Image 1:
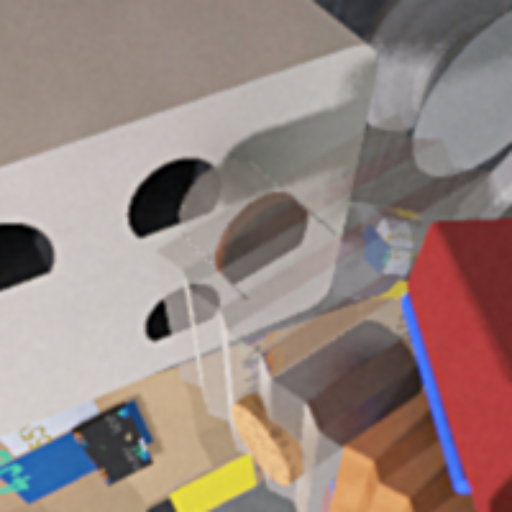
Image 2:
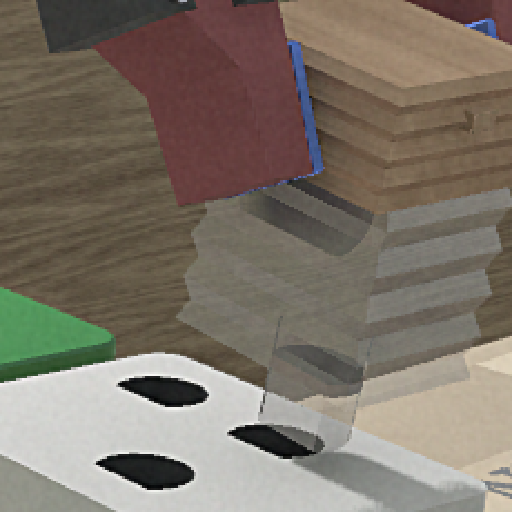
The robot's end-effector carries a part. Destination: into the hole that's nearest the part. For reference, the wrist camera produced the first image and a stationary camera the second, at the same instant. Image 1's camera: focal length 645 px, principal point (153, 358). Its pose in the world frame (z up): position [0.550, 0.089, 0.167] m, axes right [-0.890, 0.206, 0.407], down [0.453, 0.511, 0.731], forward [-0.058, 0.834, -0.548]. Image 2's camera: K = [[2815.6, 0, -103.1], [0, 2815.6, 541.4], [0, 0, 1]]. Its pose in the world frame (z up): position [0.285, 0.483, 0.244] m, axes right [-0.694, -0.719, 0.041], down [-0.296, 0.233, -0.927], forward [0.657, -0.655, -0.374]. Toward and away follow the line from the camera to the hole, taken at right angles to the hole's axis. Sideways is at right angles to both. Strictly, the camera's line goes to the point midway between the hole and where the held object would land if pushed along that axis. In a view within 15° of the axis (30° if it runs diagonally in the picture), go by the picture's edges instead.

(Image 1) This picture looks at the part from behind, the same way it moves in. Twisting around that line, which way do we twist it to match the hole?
Clockwise.

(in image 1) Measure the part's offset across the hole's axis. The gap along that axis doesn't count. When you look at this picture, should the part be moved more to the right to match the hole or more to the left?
left

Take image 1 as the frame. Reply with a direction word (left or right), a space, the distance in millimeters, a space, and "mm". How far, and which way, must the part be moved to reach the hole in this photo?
left 5.1 mm

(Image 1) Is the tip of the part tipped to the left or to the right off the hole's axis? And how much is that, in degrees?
Left, 7°

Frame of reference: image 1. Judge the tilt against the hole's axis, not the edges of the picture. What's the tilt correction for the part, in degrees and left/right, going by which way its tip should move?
7° right
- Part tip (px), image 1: (218, 201)
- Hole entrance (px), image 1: (174, 202)
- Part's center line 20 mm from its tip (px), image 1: (309, 285)
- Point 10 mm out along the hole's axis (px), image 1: (205, 246)
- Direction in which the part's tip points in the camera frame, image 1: [-0.53, -0.67, 0.53]
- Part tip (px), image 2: (303, 431)
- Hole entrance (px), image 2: (274, 440)
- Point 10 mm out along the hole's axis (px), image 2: (280, 378)
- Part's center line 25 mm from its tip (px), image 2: (336, 279)
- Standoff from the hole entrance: 3.2 mm
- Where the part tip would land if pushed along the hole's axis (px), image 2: (301, 451)
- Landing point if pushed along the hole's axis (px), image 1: (208, 188)
